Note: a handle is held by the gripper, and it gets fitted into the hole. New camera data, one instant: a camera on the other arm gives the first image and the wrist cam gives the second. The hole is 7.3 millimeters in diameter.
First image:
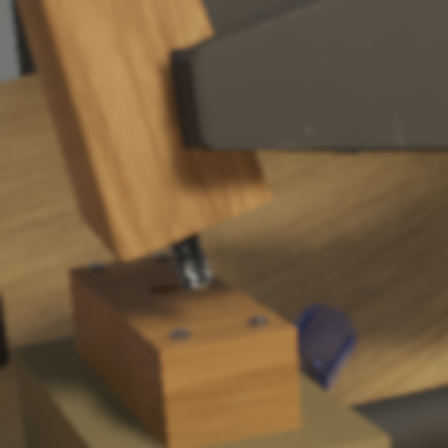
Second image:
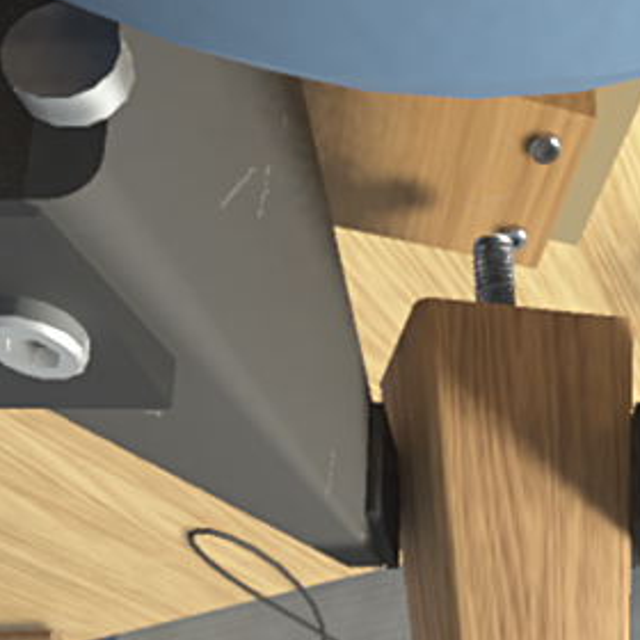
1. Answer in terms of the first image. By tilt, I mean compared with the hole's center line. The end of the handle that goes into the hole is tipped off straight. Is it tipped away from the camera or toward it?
away
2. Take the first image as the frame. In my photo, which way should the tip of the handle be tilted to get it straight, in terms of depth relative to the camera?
Toward the camera
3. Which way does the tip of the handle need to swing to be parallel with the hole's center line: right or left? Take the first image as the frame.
Left
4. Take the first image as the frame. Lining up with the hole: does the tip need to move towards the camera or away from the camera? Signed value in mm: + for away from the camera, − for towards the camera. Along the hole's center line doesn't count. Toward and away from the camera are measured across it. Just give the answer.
+30.7
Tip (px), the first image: (198, 282)
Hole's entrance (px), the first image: (164, 289)
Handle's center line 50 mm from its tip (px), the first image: (113, 25)
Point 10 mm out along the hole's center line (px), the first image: (160, 242)
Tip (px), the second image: (492, 244)
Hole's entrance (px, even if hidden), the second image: (265, 128)
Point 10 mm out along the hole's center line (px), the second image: (262, 188)
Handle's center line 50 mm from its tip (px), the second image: (512, 594)
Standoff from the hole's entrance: 8.7 mm
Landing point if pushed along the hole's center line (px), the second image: (490, 195)
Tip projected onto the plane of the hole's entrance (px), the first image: (201, 326)
